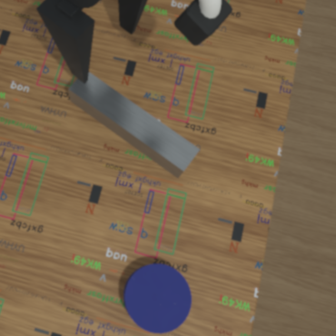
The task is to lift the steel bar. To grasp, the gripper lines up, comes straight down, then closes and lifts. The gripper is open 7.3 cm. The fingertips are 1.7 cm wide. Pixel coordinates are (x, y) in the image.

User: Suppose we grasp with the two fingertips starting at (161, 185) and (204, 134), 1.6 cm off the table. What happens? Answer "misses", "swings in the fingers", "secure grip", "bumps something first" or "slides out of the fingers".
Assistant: swings in the fingers
